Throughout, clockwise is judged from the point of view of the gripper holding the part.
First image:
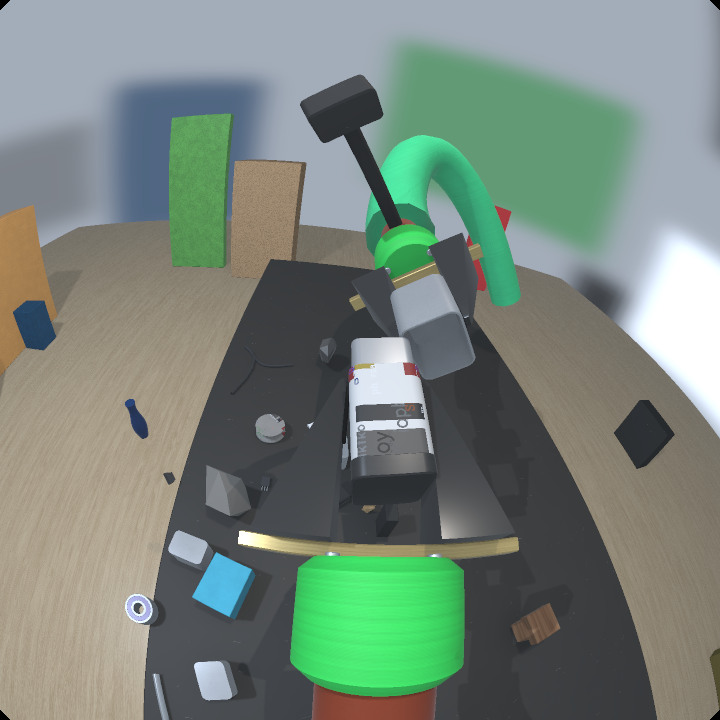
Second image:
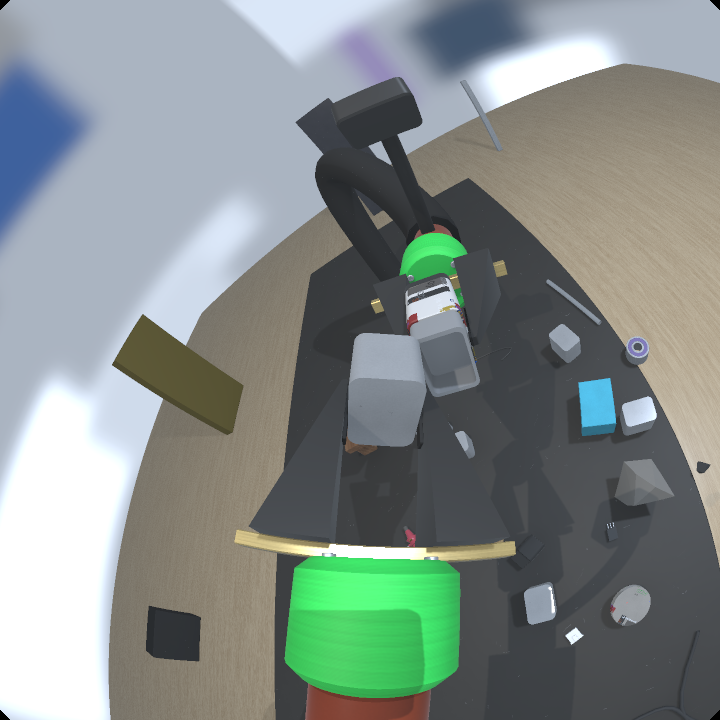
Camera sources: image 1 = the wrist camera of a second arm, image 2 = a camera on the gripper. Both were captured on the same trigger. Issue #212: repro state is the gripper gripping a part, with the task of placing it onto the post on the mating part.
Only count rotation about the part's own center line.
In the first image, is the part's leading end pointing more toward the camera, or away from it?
toward
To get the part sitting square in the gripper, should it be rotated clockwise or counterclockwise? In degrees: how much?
0 deg
